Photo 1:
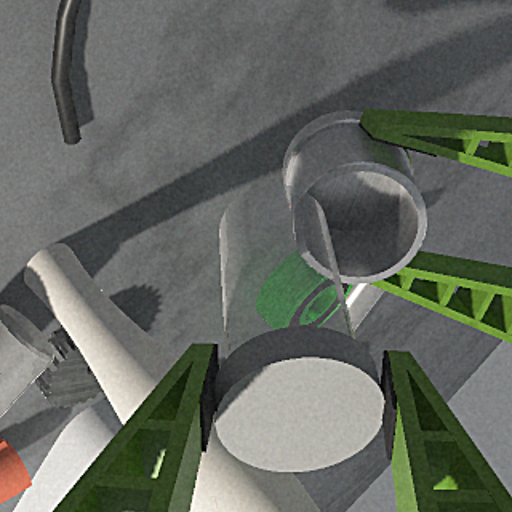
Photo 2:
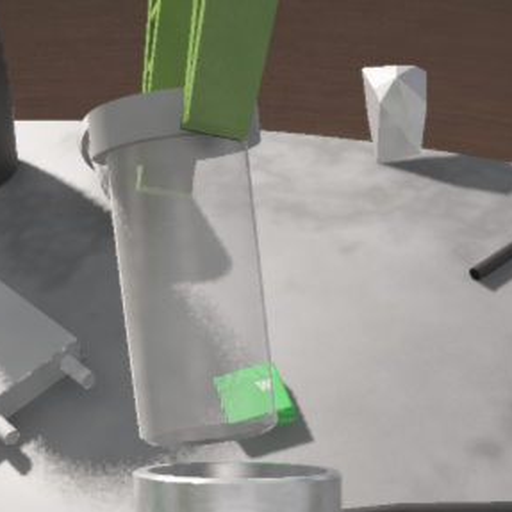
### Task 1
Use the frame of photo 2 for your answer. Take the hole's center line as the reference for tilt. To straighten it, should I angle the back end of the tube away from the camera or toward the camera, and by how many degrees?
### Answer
Away from the camera, 6 degrees
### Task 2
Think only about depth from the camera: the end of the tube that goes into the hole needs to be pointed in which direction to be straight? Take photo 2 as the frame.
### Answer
Toward the camera
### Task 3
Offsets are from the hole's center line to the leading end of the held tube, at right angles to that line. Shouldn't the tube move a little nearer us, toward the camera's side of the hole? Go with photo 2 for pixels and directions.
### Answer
Yes
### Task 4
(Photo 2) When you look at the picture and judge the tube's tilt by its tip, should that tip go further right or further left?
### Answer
The tip should go further left.
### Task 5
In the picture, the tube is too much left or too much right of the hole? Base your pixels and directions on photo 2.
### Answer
Too much left
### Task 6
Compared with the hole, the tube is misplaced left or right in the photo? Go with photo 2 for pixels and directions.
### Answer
Left
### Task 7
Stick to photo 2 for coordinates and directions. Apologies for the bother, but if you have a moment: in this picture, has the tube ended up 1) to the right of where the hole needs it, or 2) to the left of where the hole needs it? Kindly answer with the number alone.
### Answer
2
